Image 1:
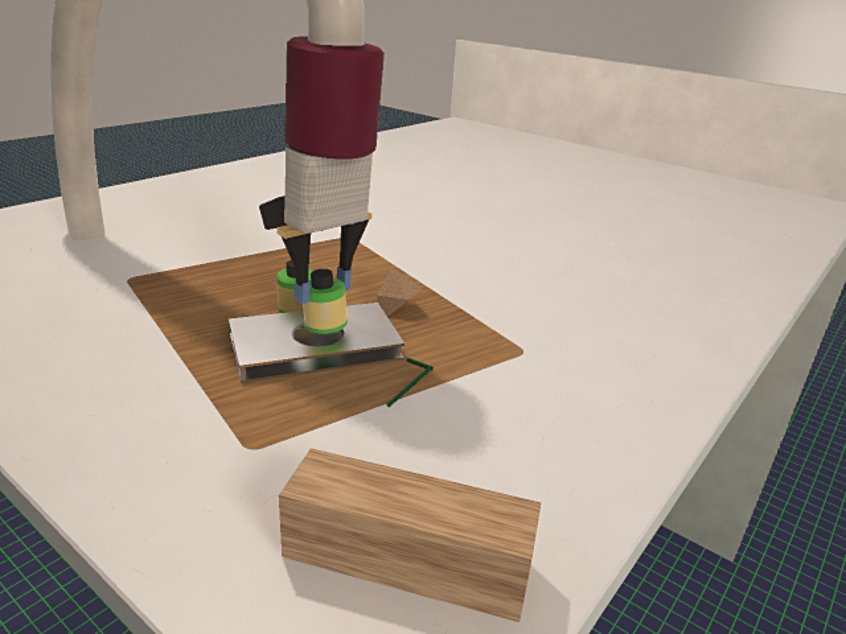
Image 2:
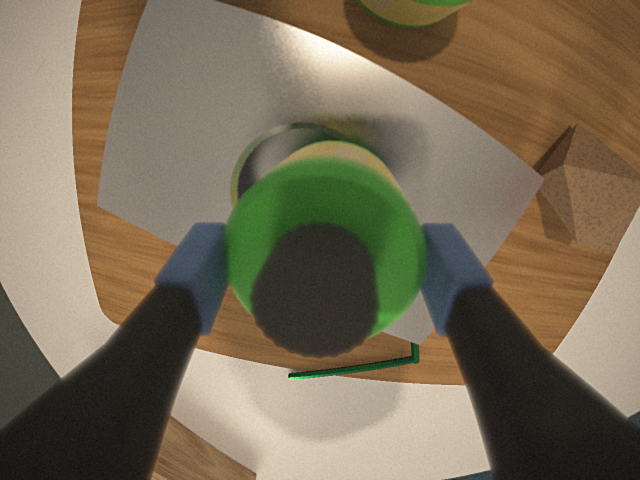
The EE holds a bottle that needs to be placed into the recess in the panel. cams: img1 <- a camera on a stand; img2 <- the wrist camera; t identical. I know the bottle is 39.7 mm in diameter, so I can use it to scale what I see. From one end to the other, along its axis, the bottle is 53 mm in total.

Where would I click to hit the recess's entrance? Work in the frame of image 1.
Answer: (318, 333)
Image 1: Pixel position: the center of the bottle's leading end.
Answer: (326, 325)
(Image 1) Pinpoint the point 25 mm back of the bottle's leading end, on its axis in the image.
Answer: (324, 301)
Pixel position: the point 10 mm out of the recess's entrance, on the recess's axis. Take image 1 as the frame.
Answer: (317, 323)
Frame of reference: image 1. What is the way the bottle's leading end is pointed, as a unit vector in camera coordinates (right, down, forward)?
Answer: [0.02, 0.89, 0.46]
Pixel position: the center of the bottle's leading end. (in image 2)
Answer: (333, 205)
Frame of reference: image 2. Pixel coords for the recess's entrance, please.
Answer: (302, 198)
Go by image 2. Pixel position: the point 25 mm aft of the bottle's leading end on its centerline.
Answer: (327, 237)
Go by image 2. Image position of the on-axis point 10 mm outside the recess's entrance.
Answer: (299, 209)
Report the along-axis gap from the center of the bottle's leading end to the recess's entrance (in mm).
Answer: 5.3
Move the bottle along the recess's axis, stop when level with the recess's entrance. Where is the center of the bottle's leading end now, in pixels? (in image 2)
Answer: (333, 199)
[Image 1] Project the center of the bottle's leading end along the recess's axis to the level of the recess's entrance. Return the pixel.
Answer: (326, 329)
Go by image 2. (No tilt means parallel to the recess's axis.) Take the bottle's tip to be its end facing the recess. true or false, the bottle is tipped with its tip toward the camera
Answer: false
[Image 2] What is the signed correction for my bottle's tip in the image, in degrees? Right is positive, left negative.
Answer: -3°
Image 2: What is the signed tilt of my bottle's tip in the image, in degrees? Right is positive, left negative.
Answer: 3°
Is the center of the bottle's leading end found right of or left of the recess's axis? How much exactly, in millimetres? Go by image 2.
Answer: 9.9 mm right
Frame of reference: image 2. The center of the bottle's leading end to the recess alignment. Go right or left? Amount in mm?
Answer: 9.9 mm left
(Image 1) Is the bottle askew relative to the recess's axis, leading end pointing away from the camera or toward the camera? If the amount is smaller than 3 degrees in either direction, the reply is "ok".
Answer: ok
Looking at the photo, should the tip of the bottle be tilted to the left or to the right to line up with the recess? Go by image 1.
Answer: To the left.
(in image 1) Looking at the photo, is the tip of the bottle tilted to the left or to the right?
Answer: To the right.
